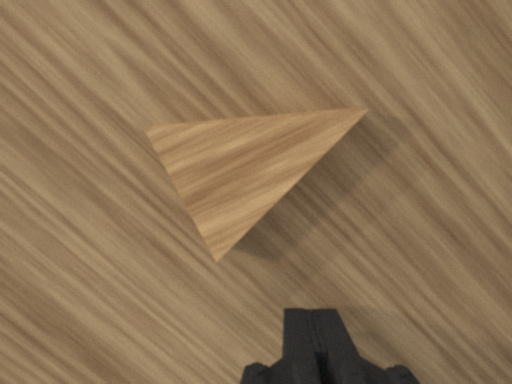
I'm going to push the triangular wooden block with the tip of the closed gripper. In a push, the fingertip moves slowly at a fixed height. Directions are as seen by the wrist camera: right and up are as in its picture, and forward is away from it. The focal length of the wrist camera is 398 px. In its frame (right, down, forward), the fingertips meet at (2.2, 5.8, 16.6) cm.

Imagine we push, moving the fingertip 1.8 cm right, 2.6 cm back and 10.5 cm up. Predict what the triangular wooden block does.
It slides, and turns counterclockwise by about 20° (seen from above).
